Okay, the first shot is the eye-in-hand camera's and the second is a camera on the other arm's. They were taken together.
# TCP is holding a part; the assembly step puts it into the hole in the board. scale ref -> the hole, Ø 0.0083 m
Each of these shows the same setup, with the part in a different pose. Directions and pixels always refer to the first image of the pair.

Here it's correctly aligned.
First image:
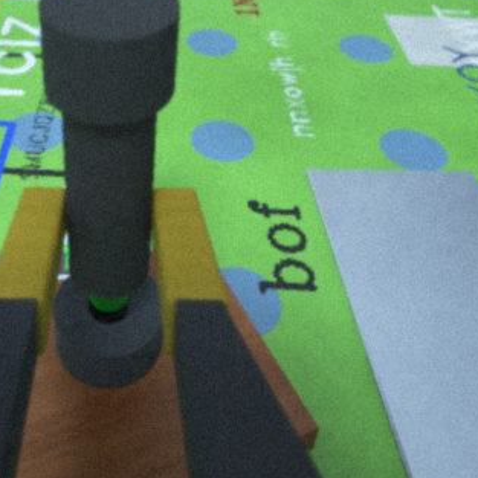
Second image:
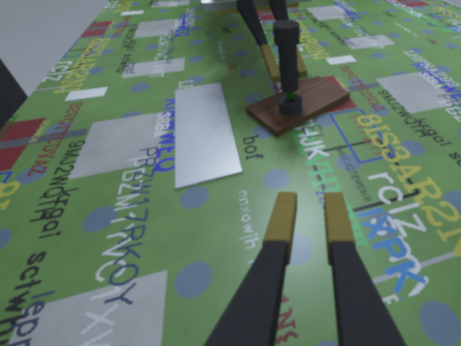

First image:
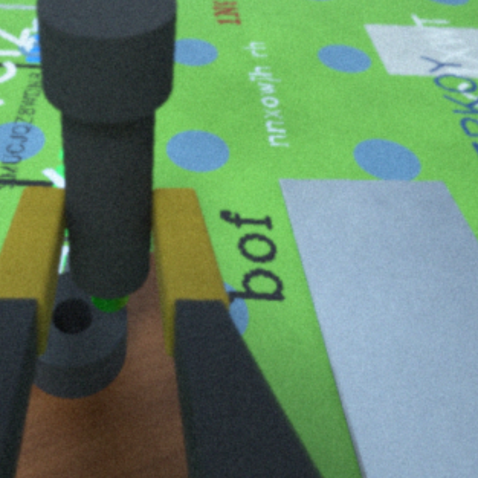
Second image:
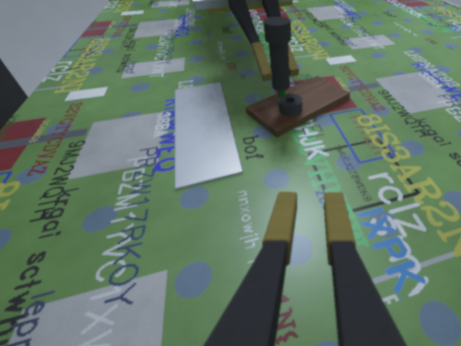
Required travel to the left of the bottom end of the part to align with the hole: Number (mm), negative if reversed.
+7.4
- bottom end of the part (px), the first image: (110, 297)
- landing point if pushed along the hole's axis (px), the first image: (109, 316)

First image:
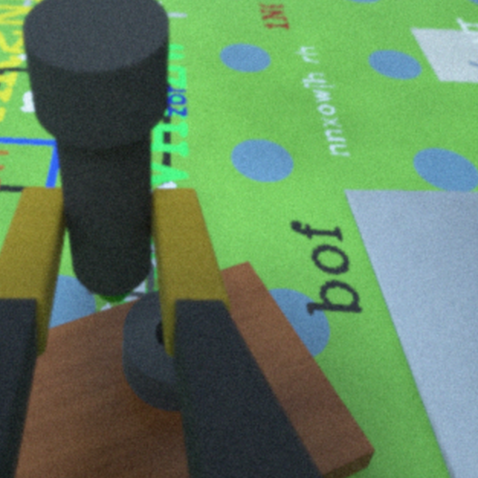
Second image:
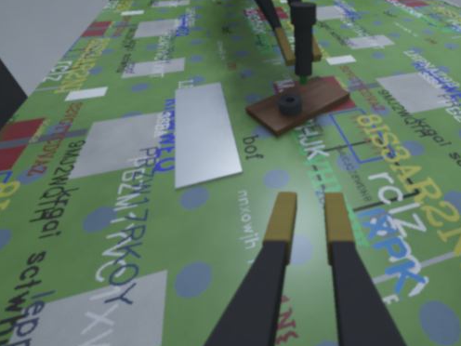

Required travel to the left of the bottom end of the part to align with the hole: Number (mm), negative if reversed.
-12.9
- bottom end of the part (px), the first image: (113, 286)
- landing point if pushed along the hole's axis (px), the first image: (113, 330)
